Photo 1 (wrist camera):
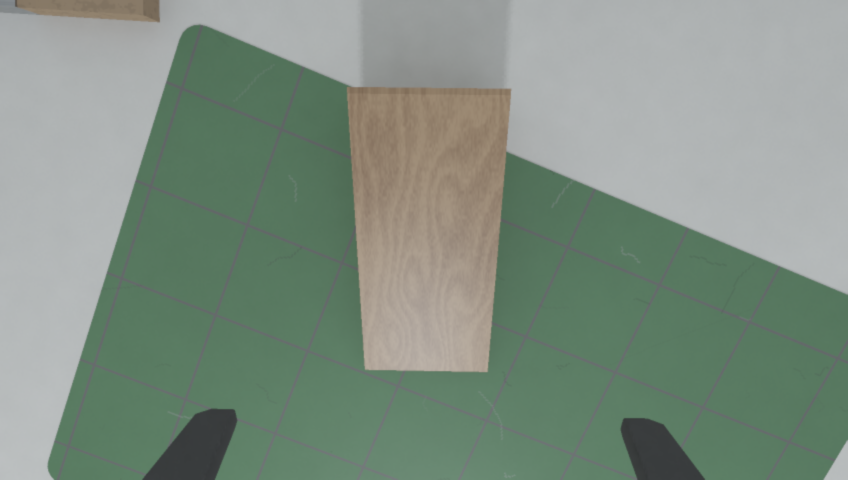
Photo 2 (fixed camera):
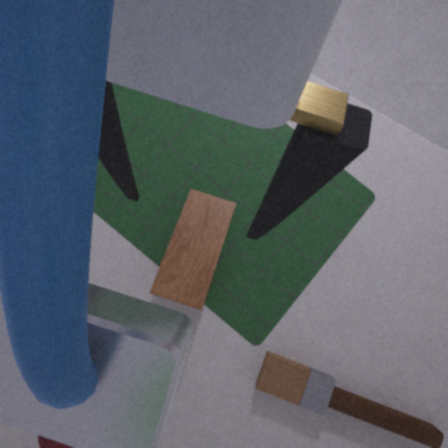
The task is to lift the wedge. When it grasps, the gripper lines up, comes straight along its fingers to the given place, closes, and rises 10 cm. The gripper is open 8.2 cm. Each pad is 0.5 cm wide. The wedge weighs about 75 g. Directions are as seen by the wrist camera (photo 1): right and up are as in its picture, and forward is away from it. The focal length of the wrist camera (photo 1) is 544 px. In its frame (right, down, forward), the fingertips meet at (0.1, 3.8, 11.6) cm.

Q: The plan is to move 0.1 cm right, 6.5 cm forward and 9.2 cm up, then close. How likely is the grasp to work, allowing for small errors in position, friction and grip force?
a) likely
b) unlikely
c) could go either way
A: c

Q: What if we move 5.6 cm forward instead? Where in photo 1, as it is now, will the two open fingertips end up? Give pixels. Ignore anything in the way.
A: (297, 358) and (556, 363)

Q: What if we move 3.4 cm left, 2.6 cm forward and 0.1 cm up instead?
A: (138, 378) and (453, 384)

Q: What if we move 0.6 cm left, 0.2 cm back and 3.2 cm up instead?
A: (204, 268) and (595, 275)

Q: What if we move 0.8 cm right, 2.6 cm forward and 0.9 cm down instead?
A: (299, 416) and (614, 423)

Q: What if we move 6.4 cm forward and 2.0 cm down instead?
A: (303, 413) and (550, 418)

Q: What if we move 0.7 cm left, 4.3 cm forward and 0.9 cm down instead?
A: (263, 398) and (544, 404)

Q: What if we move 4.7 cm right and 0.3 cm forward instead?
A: (454, 411) and (833, 420)
